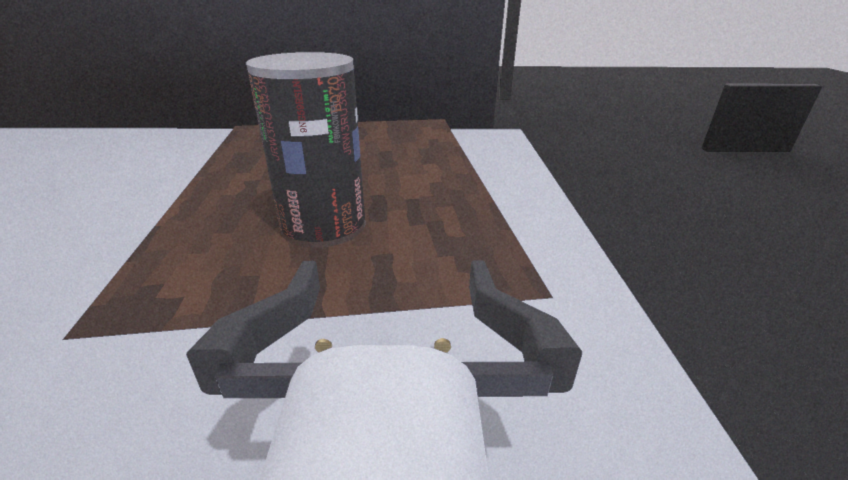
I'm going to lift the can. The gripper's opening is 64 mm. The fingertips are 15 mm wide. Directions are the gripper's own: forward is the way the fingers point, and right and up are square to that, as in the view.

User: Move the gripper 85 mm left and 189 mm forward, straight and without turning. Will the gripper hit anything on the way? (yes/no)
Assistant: yes

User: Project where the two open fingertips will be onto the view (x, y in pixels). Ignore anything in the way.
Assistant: [259, 133] and [339, 133]

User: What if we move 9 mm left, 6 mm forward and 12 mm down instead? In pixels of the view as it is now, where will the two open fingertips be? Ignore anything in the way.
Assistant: [305, 289] and [447, 289]

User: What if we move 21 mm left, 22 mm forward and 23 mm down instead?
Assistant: [289, 286] and [419, 286]
